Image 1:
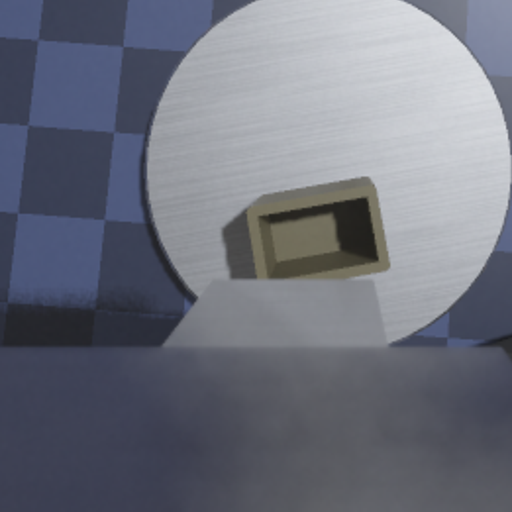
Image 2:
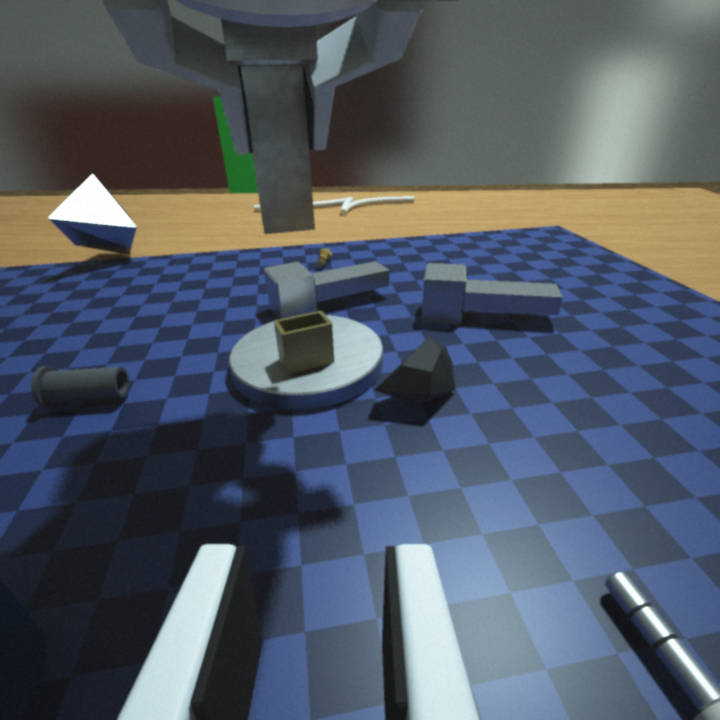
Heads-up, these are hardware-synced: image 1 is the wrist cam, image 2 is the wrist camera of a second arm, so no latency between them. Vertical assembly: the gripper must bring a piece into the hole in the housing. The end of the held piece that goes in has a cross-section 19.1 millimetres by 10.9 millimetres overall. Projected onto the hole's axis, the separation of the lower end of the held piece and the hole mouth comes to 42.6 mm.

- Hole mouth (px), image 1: [318, 238]
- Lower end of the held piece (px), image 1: [292, 327]
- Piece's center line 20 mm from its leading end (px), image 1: [279, 388]
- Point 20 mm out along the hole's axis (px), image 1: [314, 260]
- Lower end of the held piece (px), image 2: [288, 228]
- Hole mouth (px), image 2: [302, 322]
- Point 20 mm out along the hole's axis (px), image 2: [298, 279]
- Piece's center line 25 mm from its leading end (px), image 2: [280, 157]
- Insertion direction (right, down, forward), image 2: [0.02, 0.85, 0.53]
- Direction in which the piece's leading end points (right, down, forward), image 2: [0.02, 0.85, 0.53]
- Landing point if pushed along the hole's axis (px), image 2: [299, 326]
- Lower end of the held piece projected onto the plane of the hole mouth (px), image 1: [307, 258]
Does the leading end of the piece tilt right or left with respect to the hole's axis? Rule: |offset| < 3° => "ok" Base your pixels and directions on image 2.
ok
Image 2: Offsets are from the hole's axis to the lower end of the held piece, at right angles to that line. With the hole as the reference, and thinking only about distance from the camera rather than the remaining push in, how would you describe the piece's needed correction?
Further from the camera
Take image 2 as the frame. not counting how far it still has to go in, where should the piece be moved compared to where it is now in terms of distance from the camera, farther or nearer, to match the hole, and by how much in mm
farther, 4 mm
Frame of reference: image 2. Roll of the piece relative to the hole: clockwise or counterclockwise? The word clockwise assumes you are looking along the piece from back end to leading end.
Clockwise
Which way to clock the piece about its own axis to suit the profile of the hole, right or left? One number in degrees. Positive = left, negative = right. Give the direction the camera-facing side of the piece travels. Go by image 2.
-10
